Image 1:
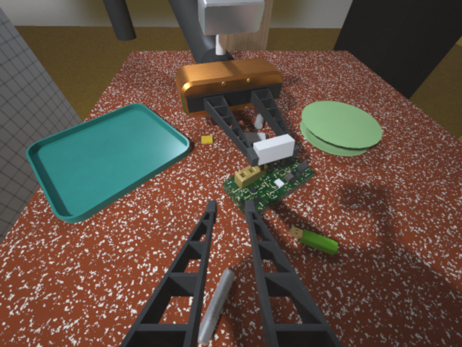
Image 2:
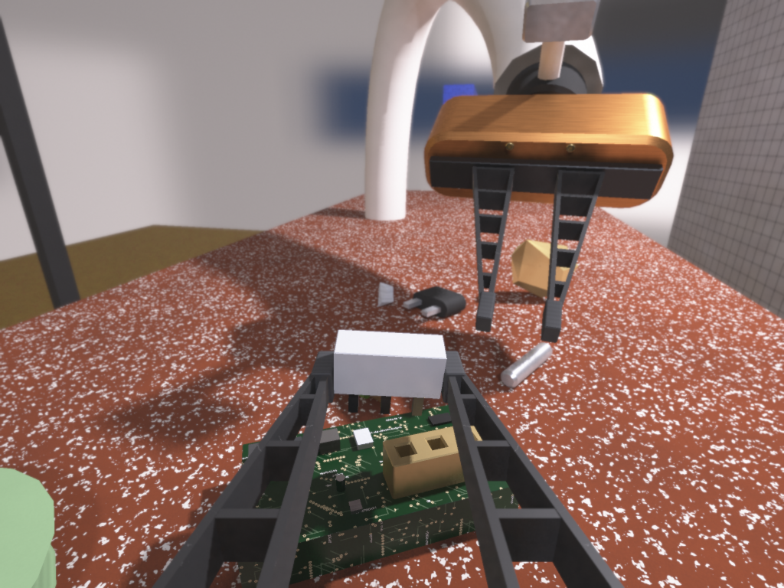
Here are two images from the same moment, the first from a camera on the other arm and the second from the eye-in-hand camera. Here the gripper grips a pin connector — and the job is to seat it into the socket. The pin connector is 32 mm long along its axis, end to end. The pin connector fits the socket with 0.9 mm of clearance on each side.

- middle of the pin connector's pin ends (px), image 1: [271, 166]
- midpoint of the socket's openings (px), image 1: [251, 169]
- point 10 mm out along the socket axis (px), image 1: [252, 163]
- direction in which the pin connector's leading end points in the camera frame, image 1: [0.09, 0.73, 0.68]
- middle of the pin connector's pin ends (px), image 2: [385, 410]
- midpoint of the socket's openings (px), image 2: [436, 442]
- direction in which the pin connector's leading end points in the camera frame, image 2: [-0.06, 0.86, 0.51]
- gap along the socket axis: 7.7 mm
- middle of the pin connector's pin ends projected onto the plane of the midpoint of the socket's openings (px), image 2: [385, 427]
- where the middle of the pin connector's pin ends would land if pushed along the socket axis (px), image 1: [270, 171]

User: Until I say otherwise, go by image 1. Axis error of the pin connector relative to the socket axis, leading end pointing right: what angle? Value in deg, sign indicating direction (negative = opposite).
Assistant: 9

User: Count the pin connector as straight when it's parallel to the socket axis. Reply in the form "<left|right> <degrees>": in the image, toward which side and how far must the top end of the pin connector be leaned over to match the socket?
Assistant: right 9

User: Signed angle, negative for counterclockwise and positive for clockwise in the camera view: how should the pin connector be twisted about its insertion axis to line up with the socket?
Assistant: -17°

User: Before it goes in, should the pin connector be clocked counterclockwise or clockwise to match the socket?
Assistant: counterclockwise

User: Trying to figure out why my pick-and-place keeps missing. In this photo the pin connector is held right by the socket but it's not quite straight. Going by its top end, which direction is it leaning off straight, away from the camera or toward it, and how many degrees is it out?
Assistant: Away from the camera, 6°

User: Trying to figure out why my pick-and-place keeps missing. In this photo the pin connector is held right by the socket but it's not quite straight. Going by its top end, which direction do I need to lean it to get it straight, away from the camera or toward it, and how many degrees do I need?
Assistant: Toward the camera, 6°

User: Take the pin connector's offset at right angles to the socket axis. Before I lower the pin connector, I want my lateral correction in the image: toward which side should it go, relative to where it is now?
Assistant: The left.

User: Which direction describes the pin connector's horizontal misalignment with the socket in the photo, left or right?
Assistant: Right

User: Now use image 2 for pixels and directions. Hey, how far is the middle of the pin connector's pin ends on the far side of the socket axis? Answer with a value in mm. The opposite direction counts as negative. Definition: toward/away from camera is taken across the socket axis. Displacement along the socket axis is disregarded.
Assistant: 7.2

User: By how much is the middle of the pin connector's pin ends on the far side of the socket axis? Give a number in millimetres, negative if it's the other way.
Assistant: 7.2
